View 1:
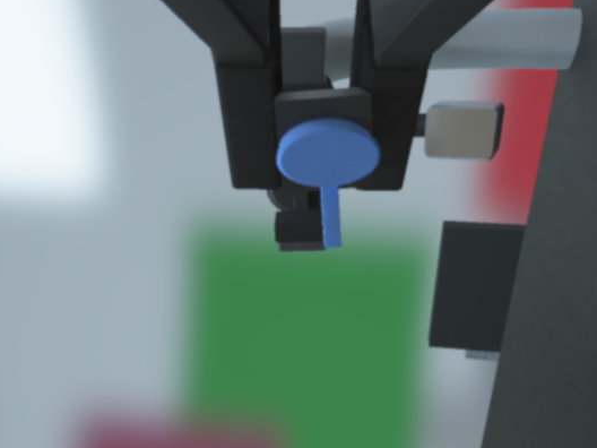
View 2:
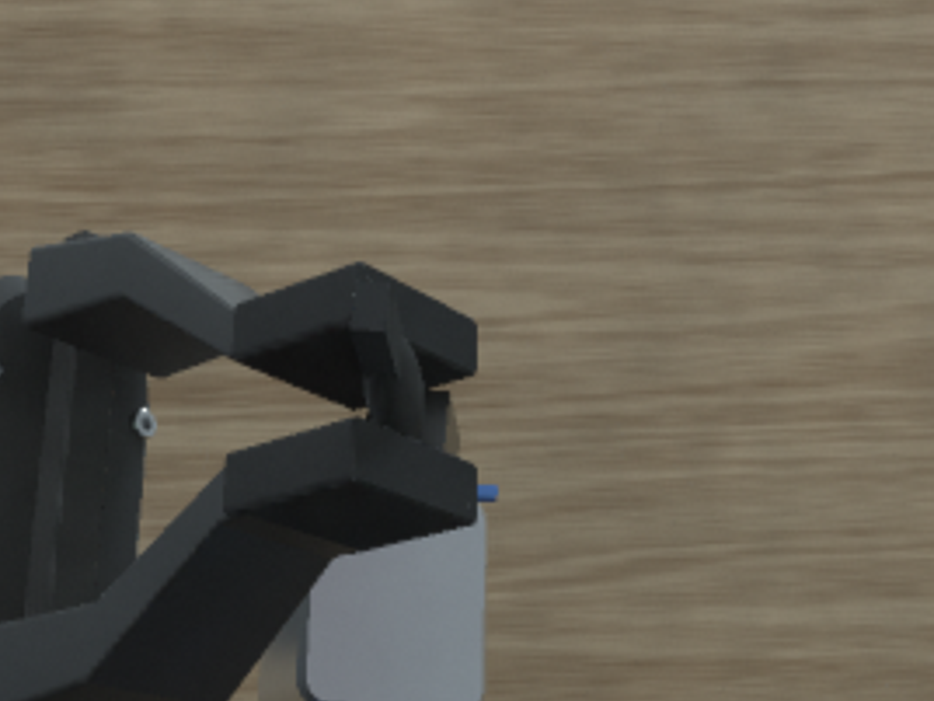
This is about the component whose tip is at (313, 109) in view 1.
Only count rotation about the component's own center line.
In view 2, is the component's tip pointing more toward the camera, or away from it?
toward
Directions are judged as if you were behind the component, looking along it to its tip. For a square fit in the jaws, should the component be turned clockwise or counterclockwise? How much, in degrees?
5° clockwise
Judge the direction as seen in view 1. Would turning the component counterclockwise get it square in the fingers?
no
